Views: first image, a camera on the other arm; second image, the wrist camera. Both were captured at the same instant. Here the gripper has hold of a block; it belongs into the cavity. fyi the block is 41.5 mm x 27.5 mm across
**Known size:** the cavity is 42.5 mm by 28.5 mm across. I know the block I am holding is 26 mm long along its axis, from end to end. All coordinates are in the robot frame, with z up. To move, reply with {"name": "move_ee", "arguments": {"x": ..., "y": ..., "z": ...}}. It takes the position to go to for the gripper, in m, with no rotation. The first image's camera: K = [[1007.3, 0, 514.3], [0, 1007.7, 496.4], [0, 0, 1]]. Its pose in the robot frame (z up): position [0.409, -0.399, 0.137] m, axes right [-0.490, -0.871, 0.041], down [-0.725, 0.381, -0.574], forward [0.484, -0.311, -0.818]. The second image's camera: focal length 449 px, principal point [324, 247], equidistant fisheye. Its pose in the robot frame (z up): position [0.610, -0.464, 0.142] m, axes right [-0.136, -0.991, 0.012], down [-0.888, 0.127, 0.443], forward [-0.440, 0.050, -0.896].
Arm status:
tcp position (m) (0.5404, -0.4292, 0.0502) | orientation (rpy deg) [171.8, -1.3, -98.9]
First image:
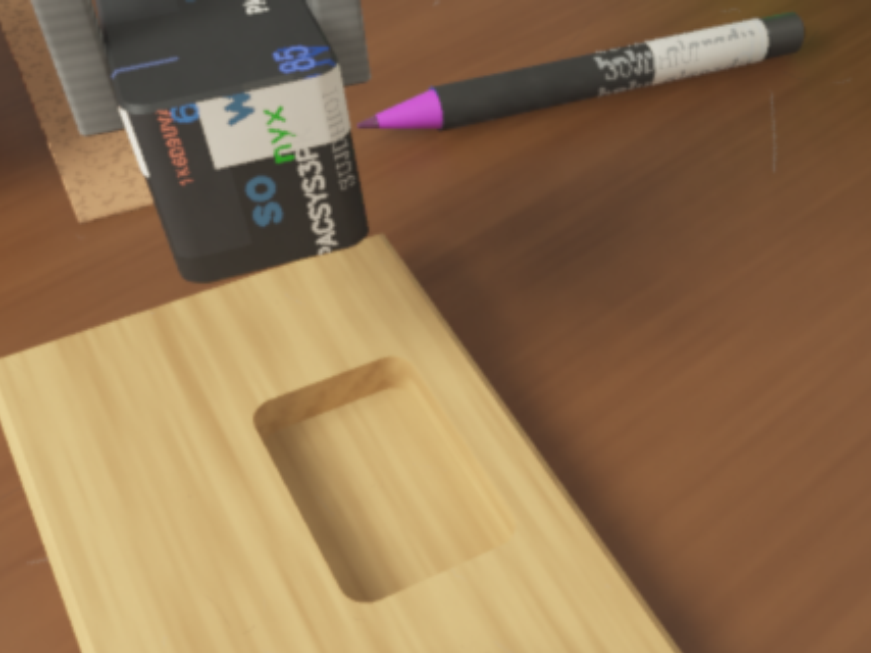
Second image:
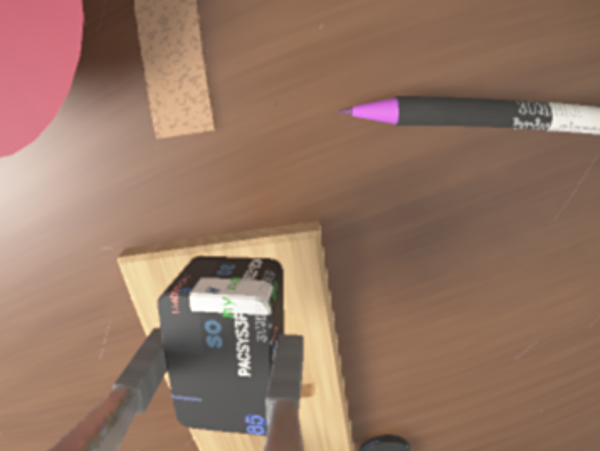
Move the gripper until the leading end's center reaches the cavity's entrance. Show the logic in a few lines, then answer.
Now at (0.5404, -0.4292, 0.0502)
Move by (-0.0383, -0.0013, -0.0260)
x: 0.5404 - 0.0383 = 0.5021
y: -0.4292 - 0.0013 = -0.4305
z: 0.0502 - 0.0260 = 0.0242
Final answer: {"name": "move_ee", "arguments": {"x": 0.5021, "y": -0.4305, "z": 0.0242}}

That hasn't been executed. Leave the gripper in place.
{"name": "move_ee", "arguments": {"x": 0.5404, "y": -0.4292, "z": 0.0502}}
